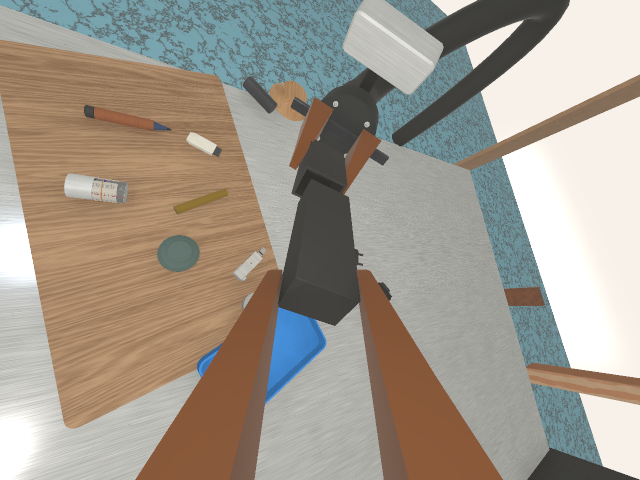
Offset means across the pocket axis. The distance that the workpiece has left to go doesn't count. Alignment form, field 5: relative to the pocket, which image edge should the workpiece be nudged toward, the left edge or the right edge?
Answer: Left edge
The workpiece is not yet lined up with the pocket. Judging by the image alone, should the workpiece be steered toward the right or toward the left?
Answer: Toward the left
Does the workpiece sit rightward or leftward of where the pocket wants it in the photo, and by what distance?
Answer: Rightward, 3.2 mm
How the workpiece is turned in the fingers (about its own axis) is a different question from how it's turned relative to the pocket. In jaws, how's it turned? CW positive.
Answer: +27°
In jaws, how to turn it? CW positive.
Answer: -27°
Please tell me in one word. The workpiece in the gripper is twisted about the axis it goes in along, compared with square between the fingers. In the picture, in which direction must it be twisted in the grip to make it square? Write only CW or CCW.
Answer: CCW
